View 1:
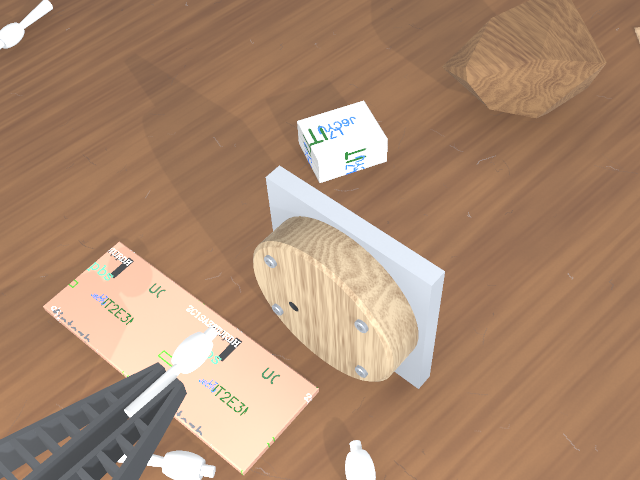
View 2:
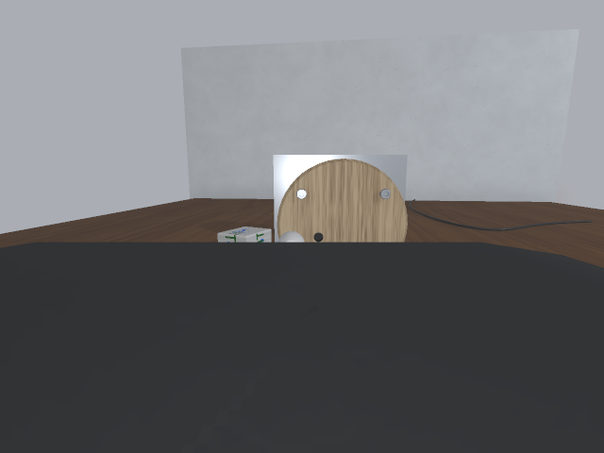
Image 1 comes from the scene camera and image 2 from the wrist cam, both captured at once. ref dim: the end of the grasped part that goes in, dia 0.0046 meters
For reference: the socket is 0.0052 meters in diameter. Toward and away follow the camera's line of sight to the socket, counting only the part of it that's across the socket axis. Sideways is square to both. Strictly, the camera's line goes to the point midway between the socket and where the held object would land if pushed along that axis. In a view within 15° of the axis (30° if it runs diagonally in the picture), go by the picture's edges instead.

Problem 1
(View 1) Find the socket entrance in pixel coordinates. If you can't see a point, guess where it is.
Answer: [293, 306]
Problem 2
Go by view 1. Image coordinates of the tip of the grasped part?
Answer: [213, 330]
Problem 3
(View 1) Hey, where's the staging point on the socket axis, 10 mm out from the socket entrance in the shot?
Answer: [277, 322]
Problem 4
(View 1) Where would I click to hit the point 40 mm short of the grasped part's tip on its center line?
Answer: [141, 405]
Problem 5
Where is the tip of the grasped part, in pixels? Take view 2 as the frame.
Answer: [290, 239]
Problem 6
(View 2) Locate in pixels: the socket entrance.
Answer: [318, 237]
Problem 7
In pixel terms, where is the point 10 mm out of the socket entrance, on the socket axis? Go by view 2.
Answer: [319, 241]
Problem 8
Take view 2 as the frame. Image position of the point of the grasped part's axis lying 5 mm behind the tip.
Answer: [290, 241]
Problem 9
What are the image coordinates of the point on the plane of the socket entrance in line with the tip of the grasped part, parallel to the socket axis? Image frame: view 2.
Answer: [292, 227]
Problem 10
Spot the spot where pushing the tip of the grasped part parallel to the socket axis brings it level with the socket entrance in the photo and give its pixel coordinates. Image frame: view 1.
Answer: [266, 280]
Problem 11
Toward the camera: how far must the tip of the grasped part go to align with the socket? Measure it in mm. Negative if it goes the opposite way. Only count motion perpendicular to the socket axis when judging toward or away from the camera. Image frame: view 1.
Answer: 2
